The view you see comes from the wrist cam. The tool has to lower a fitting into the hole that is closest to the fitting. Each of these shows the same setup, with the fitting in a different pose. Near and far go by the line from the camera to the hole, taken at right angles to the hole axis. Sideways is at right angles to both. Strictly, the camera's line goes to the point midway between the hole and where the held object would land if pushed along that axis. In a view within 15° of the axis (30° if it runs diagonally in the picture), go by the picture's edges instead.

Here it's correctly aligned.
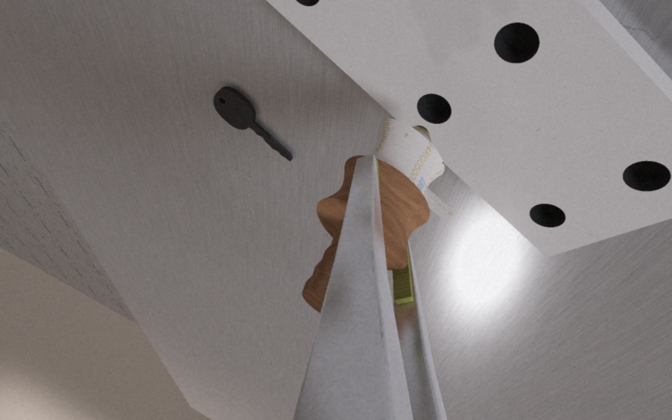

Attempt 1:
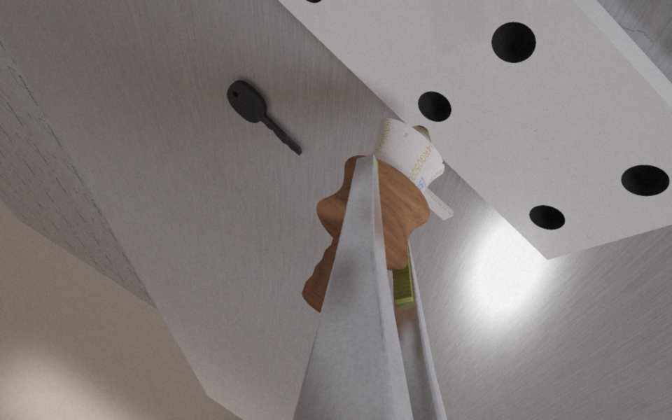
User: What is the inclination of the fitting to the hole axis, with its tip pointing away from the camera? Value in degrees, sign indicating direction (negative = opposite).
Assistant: 2

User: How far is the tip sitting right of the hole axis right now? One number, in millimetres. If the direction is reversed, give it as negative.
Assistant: 1.3
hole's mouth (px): (434, 106)

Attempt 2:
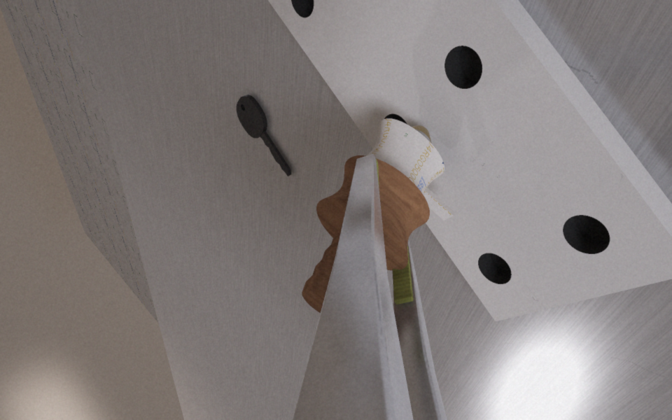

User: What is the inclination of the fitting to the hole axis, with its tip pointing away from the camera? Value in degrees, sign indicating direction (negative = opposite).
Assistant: 5
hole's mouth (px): (395, 130)

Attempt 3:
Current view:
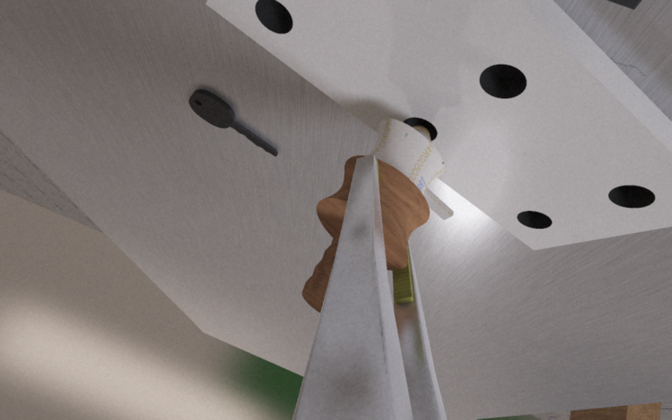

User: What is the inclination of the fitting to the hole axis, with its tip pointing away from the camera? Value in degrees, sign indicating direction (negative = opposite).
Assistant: 11

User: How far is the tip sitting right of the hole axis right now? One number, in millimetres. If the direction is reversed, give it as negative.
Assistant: 0.7
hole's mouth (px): (419, 130)

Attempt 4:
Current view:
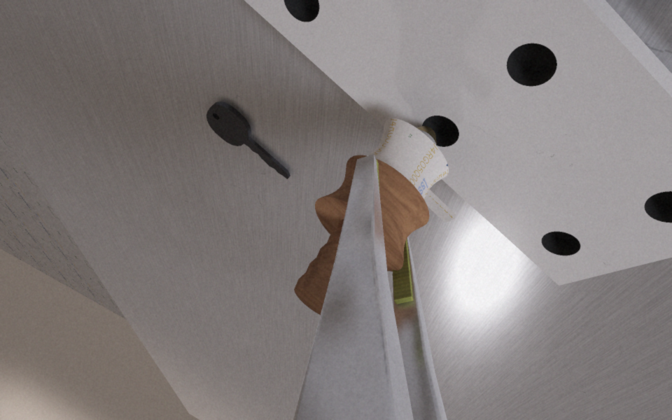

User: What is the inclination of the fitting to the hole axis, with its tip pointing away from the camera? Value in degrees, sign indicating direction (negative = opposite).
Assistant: -2

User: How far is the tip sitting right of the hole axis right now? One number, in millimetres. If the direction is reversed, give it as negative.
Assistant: -4.0
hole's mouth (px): (440, 131)

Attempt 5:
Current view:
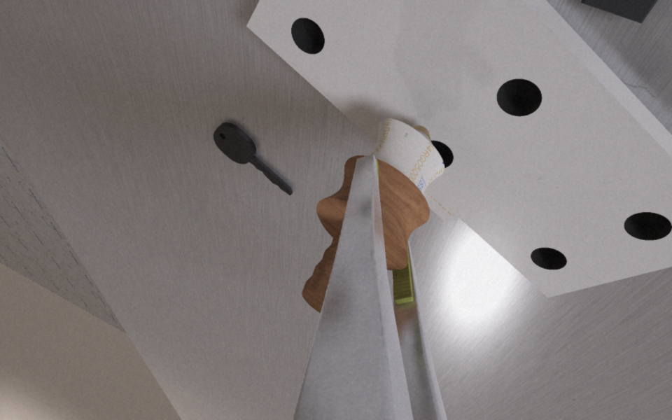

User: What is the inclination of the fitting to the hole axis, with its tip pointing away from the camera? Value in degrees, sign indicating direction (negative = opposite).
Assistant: -1

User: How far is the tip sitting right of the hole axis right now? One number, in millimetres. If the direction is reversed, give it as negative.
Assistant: -9.2
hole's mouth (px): (435, 154)

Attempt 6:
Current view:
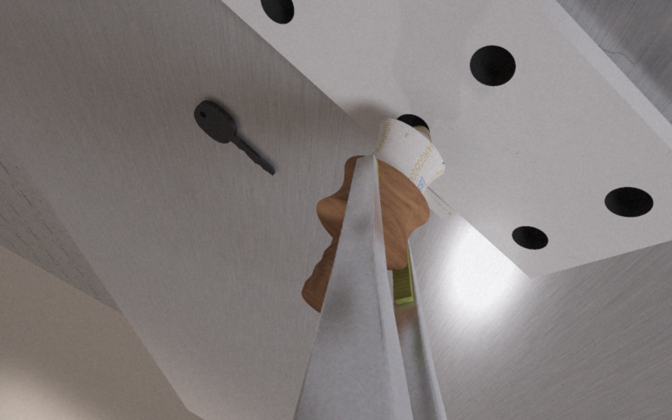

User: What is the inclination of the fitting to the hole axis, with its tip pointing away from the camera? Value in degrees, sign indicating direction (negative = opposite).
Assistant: 0

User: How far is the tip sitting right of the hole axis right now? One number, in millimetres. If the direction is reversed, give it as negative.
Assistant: 3.5
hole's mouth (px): (412, 129)

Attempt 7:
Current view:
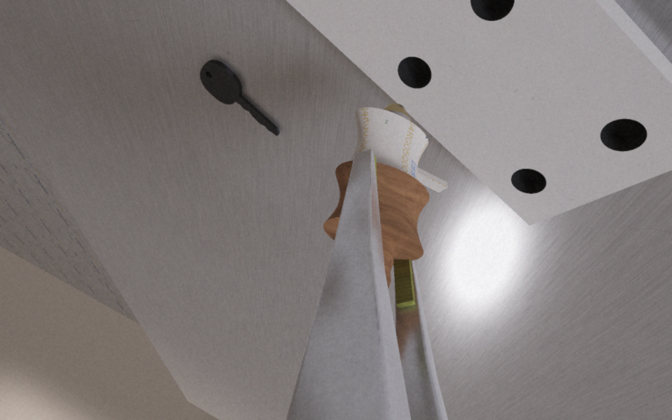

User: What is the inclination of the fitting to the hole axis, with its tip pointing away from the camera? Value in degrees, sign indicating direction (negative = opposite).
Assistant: -5

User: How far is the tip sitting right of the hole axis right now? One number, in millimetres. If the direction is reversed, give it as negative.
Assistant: 1.7
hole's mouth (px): (414, 73)
